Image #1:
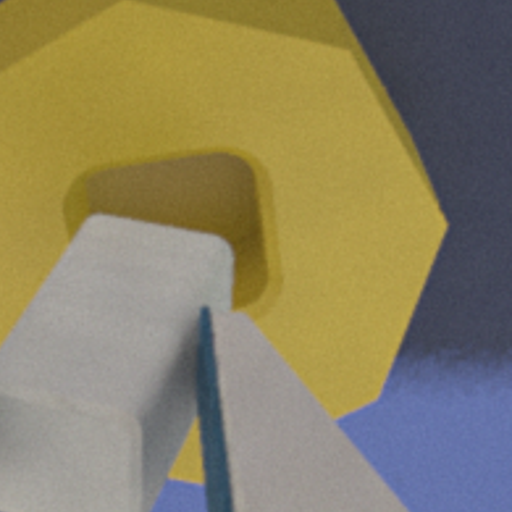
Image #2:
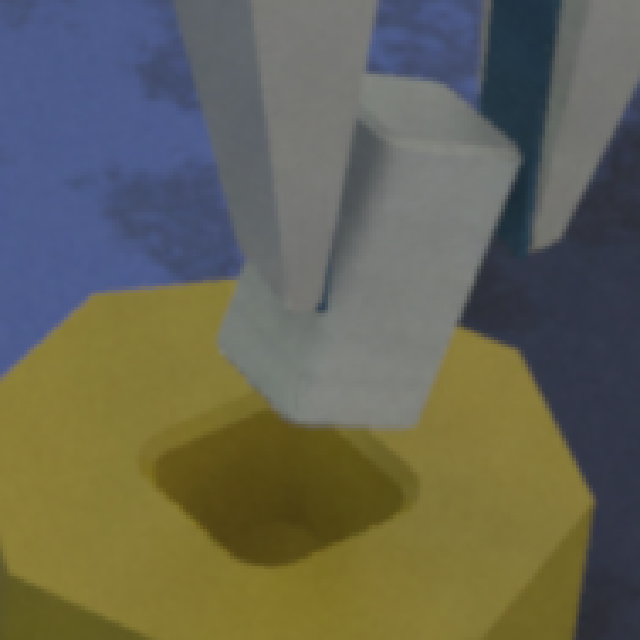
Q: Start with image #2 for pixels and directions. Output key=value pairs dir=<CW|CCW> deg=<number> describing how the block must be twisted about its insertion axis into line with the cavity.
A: dir=CCW deg=10
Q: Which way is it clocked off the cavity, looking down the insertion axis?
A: Clockwise
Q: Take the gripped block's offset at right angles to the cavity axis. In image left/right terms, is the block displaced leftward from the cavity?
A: No
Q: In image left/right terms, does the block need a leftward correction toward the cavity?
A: Yes
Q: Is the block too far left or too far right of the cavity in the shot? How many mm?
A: Right, 2.5 mm
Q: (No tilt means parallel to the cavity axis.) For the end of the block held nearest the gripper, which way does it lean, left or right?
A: right
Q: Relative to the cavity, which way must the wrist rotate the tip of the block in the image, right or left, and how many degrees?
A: Right, 14 degrees
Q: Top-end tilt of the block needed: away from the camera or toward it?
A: The top end needs tilting 15° toward the camera.
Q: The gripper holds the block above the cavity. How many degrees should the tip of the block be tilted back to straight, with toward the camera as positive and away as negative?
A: -15°
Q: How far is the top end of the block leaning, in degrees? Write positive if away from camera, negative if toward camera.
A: +15°
